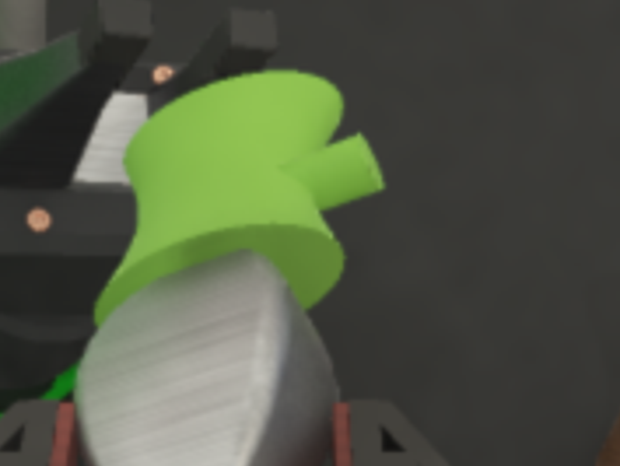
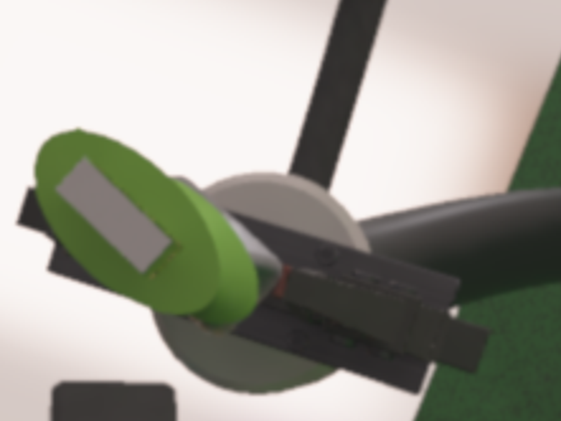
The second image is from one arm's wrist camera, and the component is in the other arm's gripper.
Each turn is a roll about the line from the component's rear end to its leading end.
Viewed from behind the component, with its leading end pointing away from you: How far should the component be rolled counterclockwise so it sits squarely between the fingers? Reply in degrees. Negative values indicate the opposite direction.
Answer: -25

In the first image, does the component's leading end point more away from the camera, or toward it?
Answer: away

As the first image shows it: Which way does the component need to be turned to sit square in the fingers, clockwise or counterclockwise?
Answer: clockwise
